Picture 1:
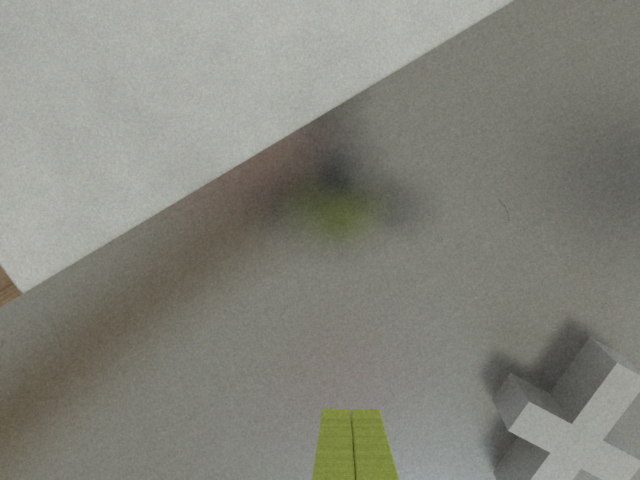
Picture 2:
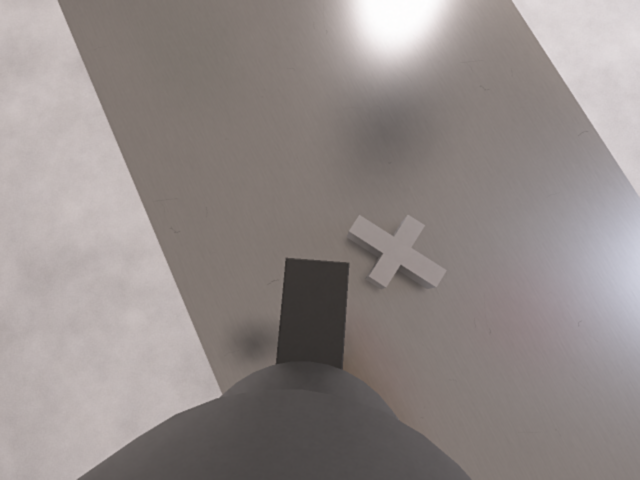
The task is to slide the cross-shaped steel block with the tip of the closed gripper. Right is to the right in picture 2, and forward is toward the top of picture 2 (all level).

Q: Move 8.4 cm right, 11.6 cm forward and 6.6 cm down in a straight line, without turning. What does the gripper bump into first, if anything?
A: Nothing
